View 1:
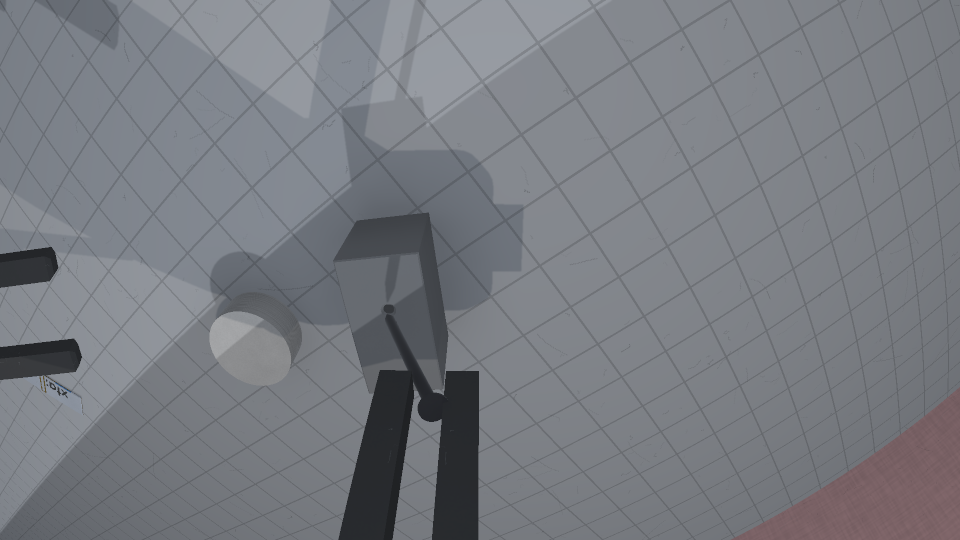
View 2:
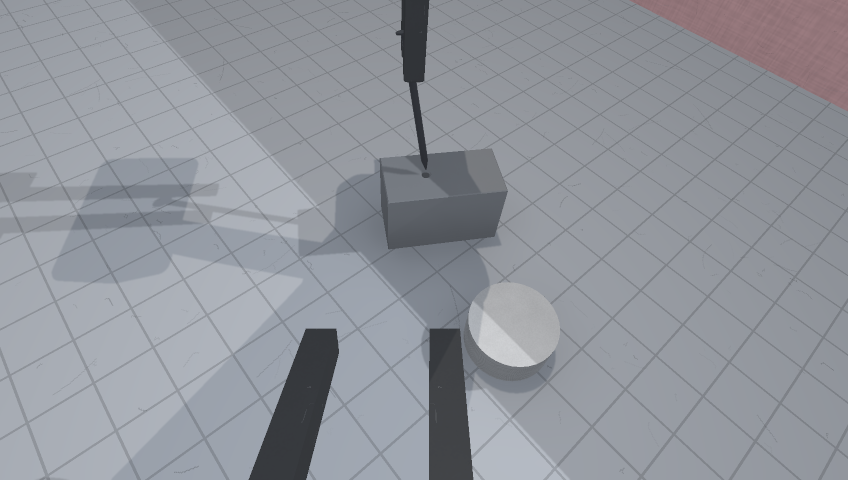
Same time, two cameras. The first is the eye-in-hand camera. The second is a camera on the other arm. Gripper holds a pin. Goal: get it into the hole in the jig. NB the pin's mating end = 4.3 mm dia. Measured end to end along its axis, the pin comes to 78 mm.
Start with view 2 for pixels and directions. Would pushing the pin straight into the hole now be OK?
No. Tilt the pin's rear end 12.0 degrees to the right and 18.5 degrees nearer to the camera, pivoting on its tip. Then guide it straight in.

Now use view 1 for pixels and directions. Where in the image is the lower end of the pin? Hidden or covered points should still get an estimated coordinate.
x=387, y=314

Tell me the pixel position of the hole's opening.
x=388, y=310

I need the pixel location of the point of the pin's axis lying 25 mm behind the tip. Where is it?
x=398, y=337

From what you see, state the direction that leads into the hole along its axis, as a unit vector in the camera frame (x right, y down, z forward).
[0.00, -0.45, 0.89]

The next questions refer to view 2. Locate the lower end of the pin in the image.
x=426, y=169

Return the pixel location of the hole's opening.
x=425, y=173

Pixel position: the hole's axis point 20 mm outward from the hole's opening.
x=427, y=149

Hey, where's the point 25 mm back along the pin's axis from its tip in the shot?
x=419, y=130

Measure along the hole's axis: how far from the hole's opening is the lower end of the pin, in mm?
3 mm

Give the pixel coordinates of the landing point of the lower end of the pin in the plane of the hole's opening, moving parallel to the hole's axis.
x=425, y=173

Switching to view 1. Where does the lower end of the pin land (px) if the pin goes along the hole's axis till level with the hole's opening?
x=388, y=310
